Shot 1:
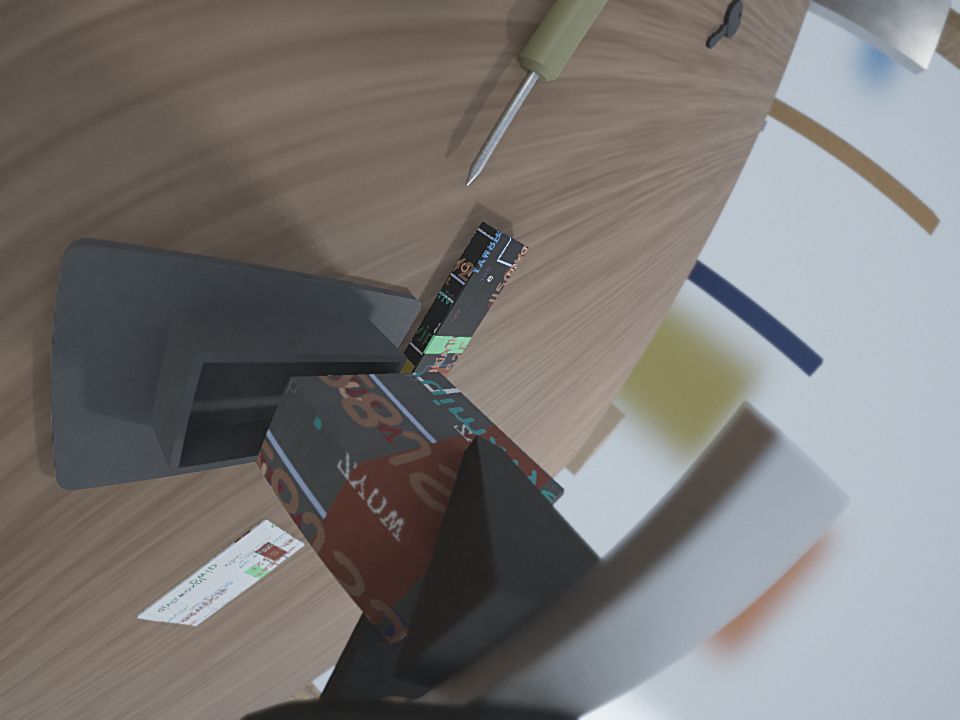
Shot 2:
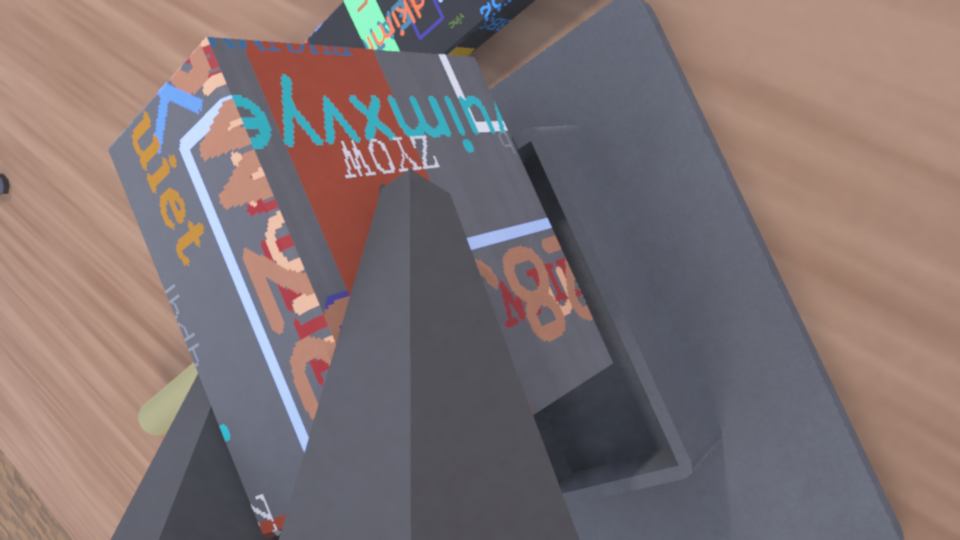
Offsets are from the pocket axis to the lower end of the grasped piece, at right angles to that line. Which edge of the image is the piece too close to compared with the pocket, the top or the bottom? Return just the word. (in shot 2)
top
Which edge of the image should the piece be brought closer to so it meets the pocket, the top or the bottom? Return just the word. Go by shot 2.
bottom
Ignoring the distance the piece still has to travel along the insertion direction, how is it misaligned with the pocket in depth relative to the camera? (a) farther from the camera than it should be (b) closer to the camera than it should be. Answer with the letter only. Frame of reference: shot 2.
a
